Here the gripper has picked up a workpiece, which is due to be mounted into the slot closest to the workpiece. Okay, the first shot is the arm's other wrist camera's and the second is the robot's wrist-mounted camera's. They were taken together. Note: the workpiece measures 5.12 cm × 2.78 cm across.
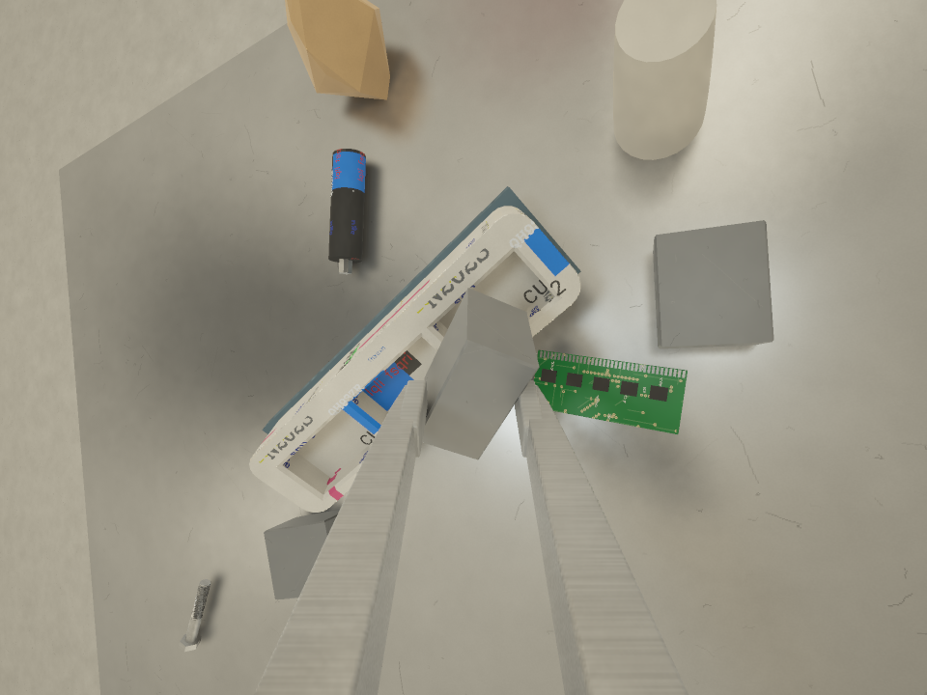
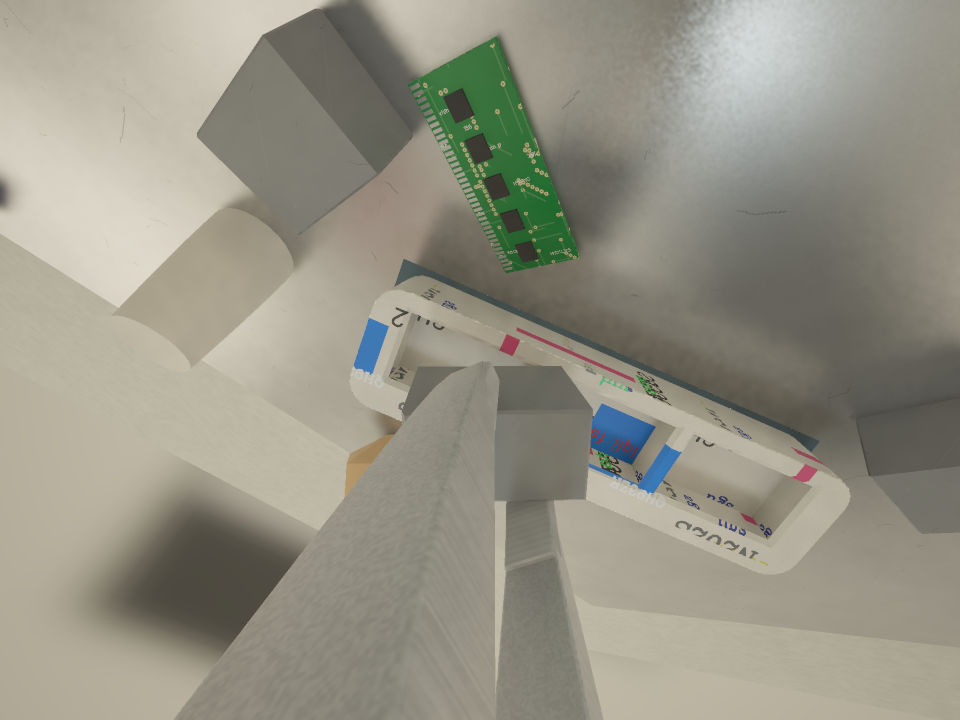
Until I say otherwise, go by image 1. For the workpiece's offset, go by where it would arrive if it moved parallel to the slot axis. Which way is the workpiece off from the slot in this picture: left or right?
left
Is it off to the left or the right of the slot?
left
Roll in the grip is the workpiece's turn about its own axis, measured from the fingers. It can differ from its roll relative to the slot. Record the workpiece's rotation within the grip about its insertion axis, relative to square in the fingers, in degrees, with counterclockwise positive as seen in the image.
-24°
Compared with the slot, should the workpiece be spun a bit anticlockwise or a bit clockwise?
clockwise
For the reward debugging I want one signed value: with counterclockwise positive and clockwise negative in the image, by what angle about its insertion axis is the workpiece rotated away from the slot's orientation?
22°
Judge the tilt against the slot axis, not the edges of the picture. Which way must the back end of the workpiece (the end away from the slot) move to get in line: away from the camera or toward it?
Toward it
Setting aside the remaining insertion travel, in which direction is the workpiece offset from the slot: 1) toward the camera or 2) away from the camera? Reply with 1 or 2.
2
